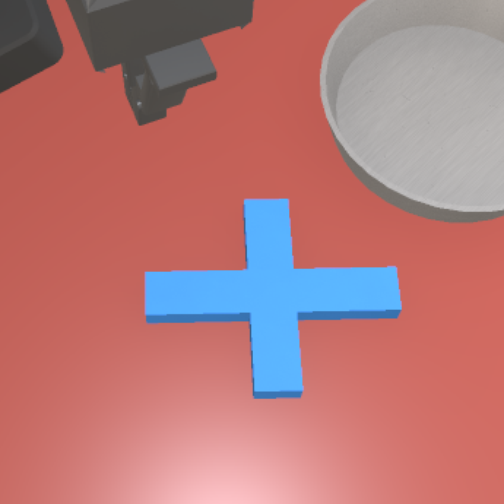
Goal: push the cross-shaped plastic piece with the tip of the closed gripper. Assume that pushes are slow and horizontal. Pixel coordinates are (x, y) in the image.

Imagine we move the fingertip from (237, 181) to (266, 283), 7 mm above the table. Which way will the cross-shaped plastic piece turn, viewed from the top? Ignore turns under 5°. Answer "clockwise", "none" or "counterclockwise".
none

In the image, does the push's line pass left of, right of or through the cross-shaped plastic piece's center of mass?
Through it

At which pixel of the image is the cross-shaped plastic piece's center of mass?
(271, 295)

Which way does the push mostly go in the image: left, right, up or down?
down
